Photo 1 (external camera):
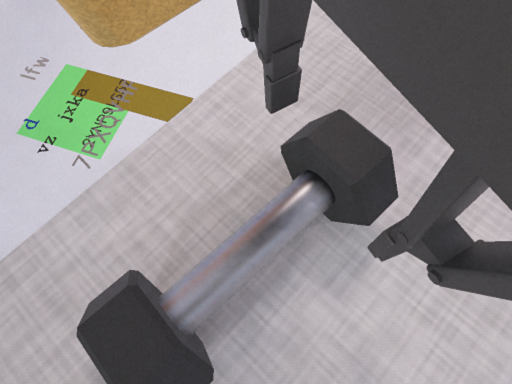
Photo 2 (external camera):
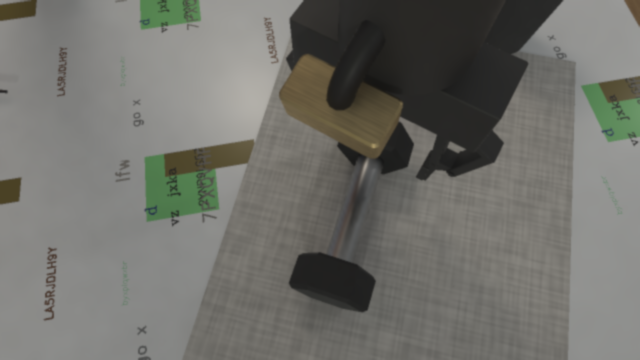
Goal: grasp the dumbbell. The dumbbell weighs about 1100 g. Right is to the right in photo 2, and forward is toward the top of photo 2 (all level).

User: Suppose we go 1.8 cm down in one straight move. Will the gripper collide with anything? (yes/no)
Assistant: no
